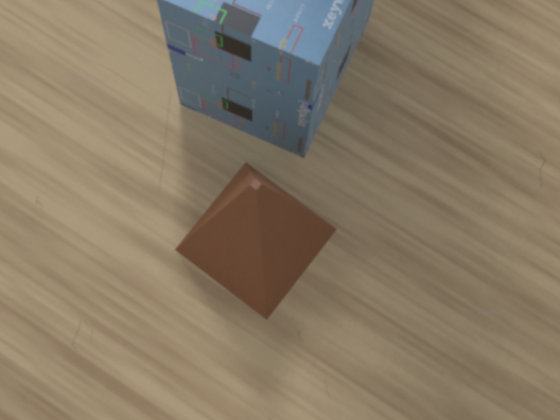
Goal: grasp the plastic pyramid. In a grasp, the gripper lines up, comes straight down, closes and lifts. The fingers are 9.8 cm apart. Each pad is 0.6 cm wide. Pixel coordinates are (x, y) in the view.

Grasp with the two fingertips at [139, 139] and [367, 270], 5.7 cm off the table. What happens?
It's held firmly, and lifts cleanly.
